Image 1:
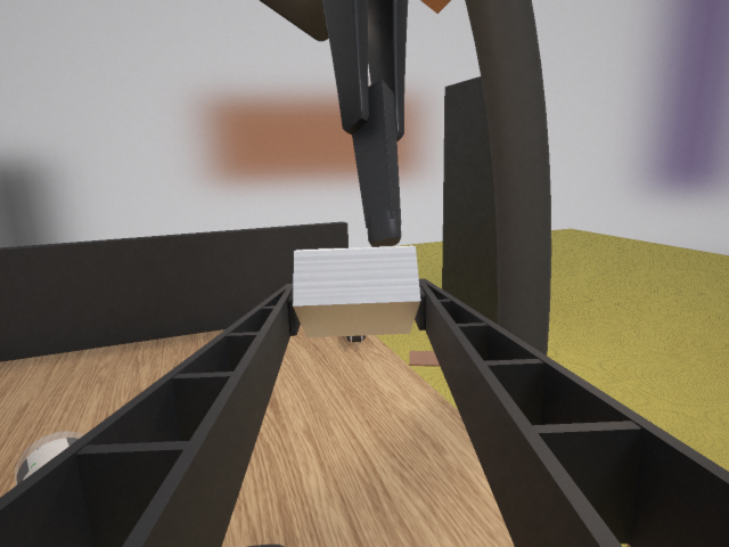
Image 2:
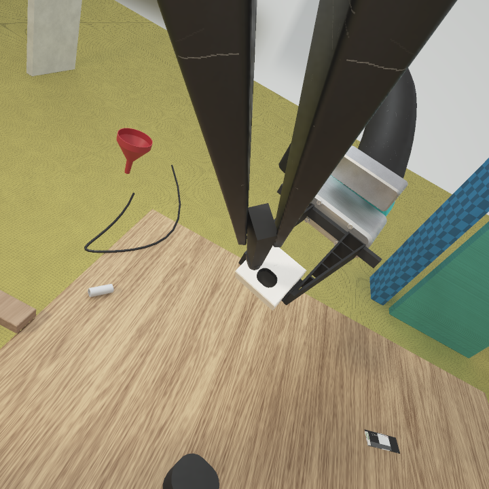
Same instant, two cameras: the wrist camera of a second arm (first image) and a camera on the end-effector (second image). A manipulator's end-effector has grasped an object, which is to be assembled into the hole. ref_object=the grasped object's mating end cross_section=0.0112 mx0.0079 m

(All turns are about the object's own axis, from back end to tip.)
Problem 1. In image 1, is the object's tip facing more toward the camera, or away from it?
Toward
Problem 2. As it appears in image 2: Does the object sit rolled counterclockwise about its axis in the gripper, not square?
Yes
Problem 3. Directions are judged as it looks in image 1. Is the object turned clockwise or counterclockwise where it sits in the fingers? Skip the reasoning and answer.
Clockwise
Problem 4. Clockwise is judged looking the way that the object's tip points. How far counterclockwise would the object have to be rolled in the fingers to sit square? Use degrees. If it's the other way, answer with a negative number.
-18.9
